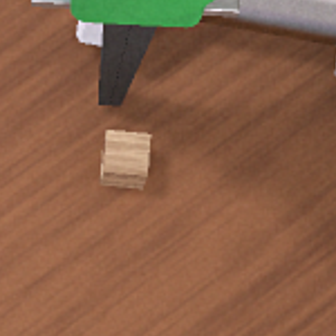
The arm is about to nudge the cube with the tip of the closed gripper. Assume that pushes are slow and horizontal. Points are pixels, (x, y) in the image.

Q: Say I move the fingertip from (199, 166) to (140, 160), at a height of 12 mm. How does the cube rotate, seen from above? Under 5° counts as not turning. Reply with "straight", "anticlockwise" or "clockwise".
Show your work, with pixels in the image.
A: In the image, it goes mostly left.
The center of mass is at (124, 159).
The push's line passes through the center of mass.
Pushing left, through the center of mass, slides it with almost no turn.
Answer: straight
